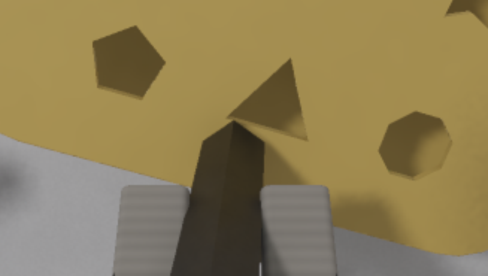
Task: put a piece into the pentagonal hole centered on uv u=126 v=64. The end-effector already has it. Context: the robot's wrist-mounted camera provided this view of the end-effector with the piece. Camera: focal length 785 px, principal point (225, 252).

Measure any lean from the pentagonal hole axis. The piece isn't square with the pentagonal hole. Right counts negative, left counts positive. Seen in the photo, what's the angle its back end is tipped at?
3.2°

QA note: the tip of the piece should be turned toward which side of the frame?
Left

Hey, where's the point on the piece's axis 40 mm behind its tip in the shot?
(219, 257)

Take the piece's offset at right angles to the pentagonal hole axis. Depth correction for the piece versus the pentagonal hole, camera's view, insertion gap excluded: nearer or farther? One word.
nearer

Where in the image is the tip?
(233, 150)

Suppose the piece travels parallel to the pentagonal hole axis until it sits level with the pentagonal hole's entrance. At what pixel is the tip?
(233, 147)

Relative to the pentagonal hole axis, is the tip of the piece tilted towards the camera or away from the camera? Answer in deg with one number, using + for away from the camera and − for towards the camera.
-1.5

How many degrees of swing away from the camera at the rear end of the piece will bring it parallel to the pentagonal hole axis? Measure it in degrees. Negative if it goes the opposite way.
-1.5

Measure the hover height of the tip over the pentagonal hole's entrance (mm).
2 mm

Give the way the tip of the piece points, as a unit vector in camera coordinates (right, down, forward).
[0.06, -0.47, 0.88]

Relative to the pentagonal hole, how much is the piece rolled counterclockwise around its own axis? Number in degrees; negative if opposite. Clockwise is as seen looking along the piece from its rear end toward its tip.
16.3

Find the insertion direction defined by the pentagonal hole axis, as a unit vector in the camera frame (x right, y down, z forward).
[0.00, -0.46, 0.89]
